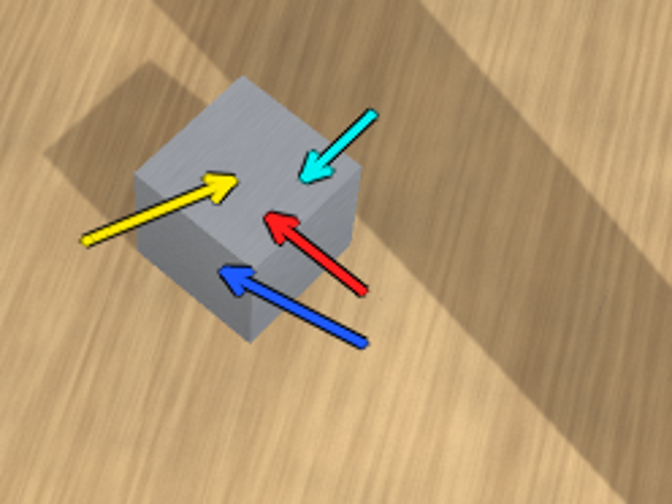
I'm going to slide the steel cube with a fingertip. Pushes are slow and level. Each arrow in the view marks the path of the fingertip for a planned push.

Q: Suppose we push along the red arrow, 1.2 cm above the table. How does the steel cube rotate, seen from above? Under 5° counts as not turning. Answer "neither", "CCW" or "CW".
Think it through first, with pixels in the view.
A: The push goes from (362, 291) to (270, 217).
In the view, it goes mostly left.
The center of mass is at (246, 210). Projected to the push's height, it's at (245, 229).
The push's line passes above the center of mass.
Pushing left, above the center of mass, turns it counterclockwise.
Answer: CCW
